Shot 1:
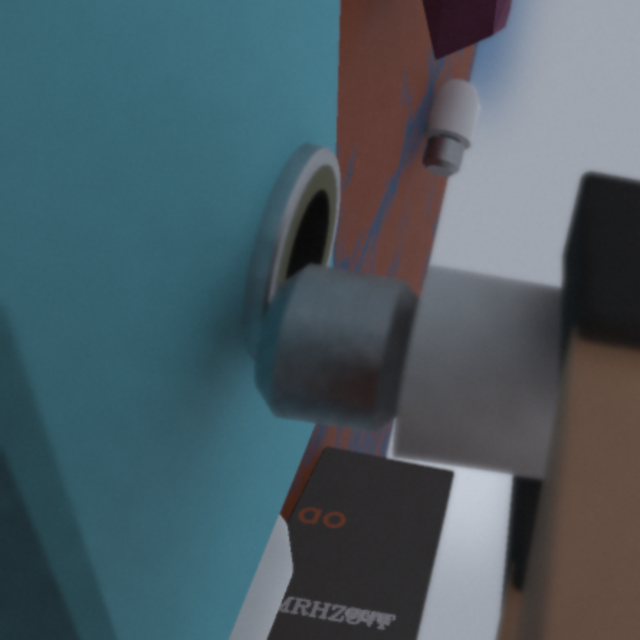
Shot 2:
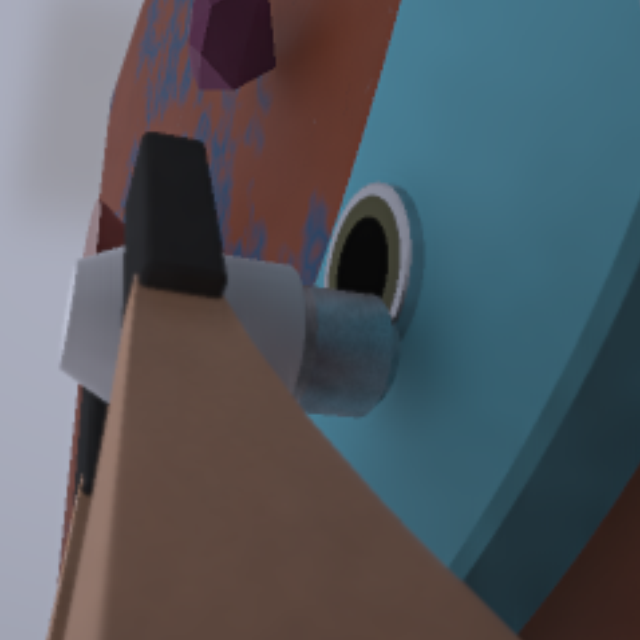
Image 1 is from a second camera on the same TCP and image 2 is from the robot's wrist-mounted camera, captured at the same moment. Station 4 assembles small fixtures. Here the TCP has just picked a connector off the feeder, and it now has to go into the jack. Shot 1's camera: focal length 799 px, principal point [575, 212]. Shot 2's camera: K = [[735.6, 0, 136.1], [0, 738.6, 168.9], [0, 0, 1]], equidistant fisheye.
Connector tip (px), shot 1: [273, 335]
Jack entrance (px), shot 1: [307, 255]
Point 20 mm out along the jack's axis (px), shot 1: [474, 289]
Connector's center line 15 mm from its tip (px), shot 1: [423, 359]
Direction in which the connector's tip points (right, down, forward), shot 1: [-0.98, -0.18, -0.10]
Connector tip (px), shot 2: [379, 358]
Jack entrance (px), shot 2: [361, 272]
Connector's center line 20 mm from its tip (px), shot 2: [226, 339]
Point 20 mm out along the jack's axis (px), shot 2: [227, 252]
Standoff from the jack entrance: 1.9 mm
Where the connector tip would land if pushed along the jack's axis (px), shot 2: [392, 359]
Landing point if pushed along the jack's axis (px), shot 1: [253, 331]

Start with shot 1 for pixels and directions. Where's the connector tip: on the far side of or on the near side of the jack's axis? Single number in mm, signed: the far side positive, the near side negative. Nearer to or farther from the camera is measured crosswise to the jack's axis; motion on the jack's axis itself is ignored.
-13.6

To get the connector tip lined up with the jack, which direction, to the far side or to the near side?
Far side

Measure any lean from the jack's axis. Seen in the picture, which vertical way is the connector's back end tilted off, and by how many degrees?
Up, 2.1°

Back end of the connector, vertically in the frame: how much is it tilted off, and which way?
2.1°, up

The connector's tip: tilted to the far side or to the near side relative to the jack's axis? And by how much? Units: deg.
1.4 deg to the near side

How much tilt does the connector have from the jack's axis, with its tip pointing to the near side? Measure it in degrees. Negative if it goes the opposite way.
1.4

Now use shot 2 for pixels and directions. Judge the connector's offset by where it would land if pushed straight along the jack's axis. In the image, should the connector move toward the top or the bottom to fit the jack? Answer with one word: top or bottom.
top

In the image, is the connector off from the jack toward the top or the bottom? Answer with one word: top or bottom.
bottom
